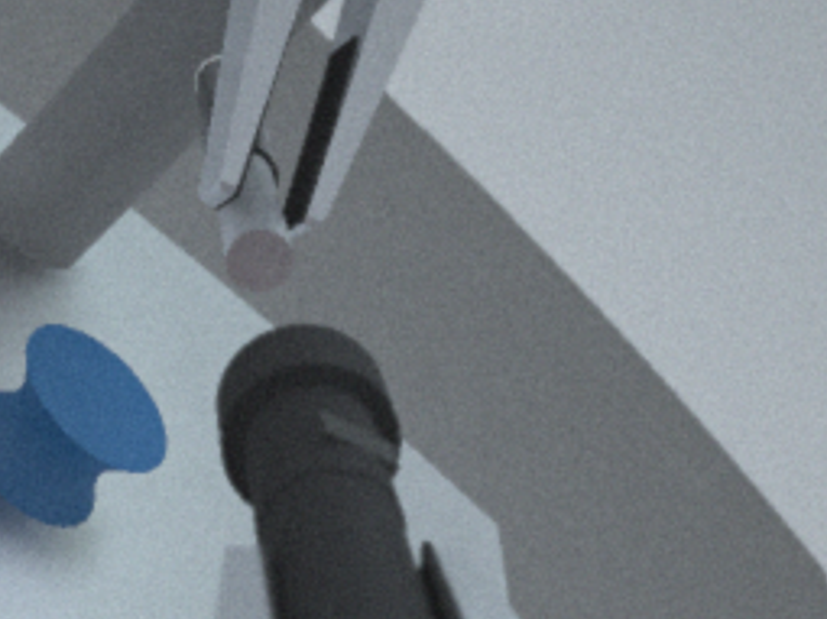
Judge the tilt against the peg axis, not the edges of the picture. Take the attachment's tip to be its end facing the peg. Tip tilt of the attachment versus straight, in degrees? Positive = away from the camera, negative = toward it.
+3°
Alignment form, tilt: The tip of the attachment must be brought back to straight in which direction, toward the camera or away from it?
The tip must be brought back 3° toward the camera.
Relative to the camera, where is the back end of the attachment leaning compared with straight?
Toward the camera
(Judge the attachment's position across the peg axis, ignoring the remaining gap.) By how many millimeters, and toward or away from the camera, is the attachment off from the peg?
0.9 mm toward the camera.
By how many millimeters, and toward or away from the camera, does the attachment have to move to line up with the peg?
0.9 mm away from the camera.
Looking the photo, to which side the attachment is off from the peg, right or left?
Right
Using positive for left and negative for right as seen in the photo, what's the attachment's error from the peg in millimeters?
-1.8 mm
